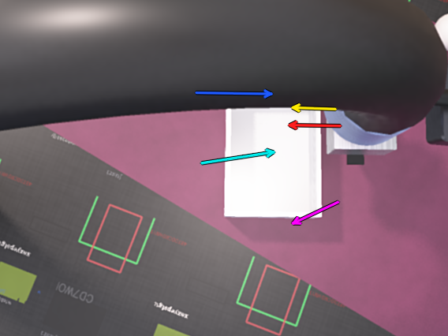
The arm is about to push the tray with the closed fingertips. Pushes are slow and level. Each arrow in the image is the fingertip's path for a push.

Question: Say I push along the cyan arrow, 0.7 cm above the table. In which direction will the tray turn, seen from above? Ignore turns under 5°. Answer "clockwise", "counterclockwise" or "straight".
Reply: straight
